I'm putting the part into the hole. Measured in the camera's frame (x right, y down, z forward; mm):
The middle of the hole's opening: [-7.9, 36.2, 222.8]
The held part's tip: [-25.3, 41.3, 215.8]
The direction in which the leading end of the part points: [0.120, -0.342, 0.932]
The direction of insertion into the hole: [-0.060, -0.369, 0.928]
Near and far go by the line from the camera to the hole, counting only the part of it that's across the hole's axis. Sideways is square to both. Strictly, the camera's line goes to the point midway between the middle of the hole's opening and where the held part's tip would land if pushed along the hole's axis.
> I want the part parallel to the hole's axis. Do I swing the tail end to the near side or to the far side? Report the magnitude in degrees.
1° to the far side
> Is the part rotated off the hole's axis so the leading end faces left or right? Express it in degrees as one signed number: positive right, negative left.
10
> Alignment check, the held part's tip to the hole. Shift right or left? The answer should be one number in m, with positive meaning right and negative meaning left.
0.0178
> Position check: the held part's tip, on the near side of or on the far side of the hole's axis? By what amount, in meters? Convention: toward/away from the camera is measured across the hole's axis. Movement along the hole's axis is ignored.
0.0029 m to the far side
